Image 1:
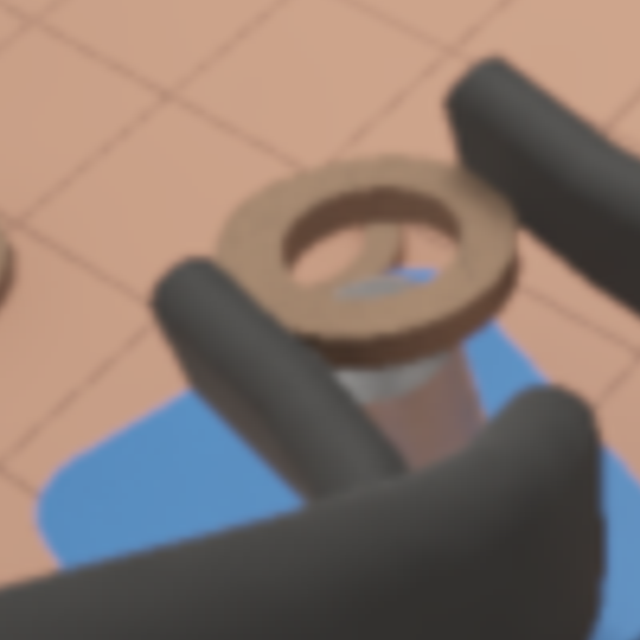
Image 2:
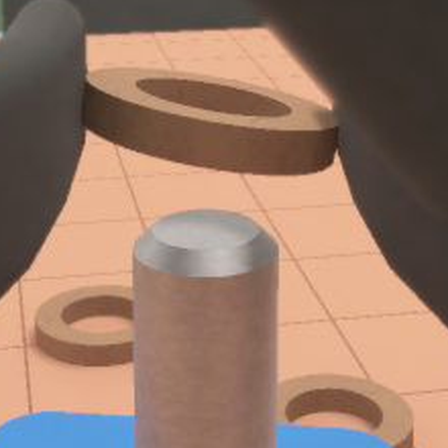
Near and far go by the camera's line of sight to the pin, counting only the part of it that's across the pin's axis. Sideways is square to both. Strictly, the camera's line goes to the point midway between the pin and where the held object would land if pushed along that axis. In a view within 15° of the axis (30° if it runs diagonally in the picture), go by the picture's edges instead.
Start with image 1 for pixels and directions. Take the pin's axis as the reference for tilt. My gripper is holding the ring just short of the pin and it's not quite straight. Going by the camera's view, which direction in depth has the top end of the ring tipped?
Away from the camera
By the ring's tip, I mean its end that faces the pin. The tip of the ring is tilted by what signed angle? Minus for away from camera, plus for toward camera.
+9°
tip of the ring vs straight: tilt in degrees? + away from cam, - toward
-9°
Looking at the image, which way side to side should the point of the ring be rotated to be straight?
Right
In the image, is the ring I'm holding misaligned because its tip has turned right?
No
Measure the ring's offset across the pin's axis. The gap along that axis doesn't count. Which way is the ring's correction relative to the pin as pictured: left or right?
Left
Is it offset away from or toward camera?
Toward
